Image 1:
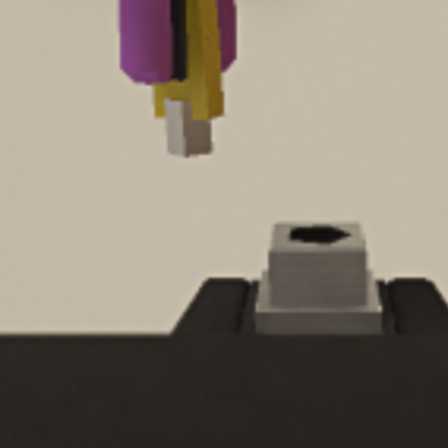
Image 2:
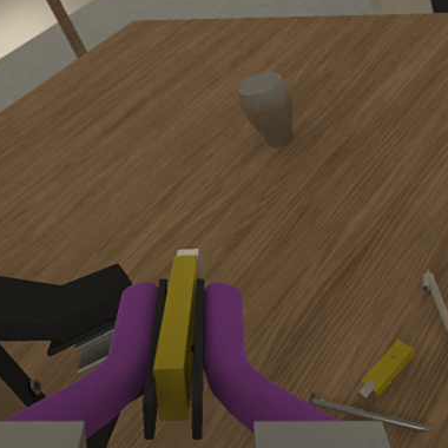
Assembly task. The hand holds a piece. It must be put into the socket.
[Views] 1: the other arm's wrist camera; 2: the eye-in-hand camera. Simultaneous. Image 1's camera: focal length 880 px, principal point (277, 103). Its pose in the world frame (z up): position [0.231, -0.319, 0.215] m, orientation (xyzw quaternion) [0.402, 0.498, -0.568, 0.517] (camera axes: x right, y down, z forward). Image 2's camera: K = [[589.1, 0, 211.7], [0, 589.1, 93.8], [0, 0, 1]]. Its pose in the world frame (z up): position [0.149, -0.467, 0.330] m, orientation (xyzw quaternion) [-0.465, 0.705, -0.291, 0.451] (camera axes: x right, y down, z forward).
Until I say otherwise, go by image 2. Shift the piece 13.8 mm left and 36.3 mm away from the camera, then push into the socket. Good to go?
No. Tilt the piece's rear end 2.5° right, pivoting on its tip. Roll it 26.7° counterclockwise, as seen from its rear end. Then make that move, and guide it straight in.
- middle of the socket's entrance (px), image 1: (317, 234)
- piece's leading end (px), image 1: (192, 152)
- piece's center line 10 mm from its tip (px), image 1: (187, 87)
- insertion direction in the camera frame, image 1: [0.01, 0.99, 0.15]
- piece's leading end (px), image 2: (189, 261)
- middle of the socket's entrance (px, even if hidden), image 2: (107, 378)
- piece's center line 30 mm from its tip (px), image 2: (175, 365)
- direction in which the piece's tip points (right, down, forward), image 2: [0.04, -0.29, 0.96]
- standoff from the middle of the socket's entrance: 2.4 mm
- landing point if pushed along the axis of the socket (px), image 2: (189, 254)
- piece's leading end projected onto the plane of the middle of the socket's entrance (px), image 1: (193, 167)
